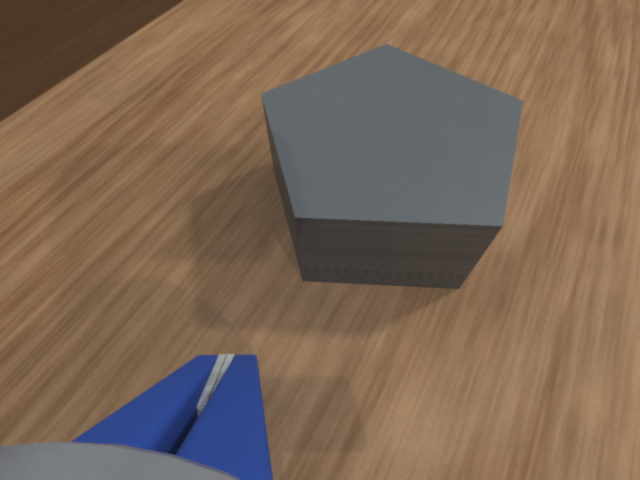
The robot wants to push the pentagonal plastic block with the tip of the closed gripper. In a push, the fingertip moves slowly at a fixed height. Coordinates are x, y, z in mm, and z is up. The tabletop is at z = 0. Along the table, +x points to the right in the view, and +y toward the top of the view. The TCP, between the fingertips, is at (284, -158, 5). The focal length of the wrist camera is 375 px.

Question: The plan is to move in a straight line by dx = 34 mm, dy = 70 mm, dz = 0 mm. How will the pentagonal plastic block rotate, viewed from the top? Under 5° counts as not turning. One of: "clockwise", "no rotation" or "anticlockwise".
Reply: clockwise

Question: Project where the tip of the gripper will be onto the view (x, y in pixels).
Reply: (341, 172)

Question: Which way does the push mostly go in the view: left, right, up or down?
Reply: up

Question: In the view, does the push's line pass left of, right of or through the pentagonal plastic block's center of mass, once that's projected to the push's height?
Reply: Left of it

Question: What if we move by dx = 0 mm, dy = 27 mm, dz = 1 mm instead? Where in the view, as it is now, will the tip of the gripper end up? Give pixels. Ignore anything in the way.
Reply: (237, 271)
